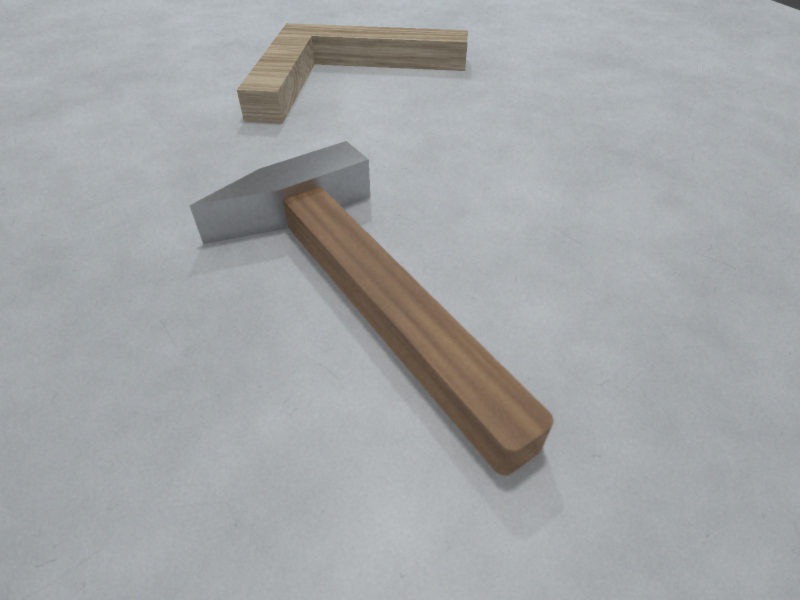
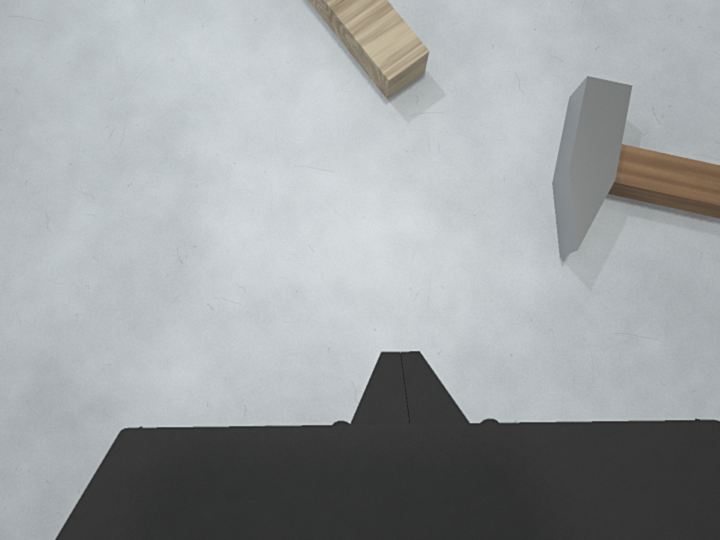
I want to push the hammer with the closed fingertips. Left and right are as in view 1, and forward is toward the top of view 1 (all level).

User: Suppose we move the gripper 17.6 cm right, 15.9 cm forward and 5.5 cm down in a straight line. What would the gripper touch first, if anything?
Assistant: Nothing
